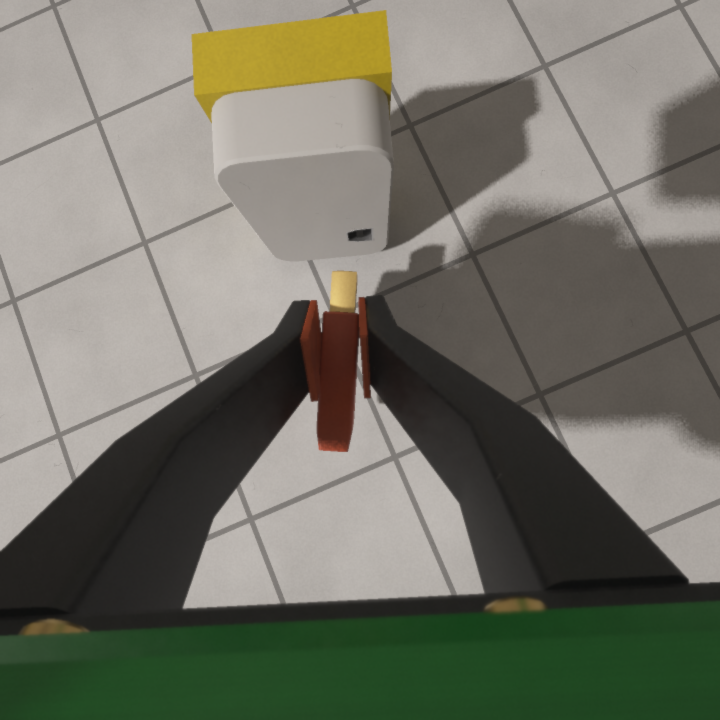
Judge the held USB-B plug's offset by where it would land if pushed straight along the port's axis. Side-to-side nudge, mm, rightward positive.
5.6 mm
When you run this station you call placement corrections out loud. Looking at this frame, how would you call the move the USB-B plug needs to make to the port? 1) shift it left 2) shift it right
2
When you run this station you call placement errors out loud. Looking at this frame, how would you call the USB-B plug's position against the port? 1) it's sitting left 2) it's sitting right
1
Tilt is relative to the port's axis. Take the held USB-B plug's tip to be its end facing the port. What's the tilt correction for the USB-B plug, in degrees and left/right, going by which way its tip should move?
8° left
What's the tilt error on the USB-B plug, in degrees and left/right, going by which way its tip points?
8° right
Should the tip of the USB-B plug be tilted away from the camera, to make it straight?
Yes
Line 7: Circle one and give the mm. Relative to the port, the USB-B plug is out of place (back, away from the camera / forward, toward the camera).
Forward, toward the camera, 9.3 mm
